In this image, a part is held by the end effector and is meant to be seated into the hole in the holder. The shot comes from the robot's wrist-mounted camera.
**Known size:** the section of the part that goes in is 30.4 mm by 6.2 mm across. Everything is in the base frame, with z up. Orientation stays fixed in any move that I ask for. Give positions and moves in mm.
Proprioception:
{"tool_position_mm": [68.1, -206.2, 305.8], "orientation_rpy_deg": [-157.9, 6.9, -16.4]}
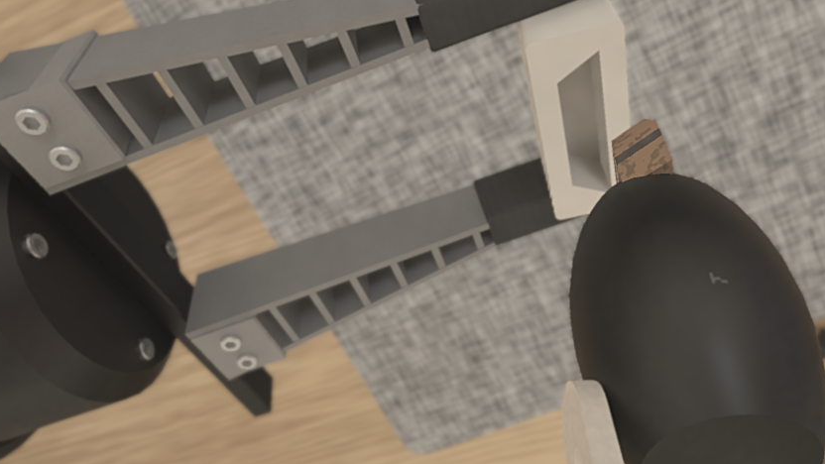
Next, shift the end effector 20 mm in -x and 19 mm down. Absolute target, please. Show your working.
Now at [68.1, -206.2, 305.8]
Move by [-20.0, 0.0, -19.0]
x: 68.1 - 20.0 = 48.1
y: -206.2 + 0.0 = -206.2
z: 305.8 - 19.0 = 286.8
=> [48.1, -206.2, 286.8]
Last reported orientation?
[-157.9, 6.9, -16.4]
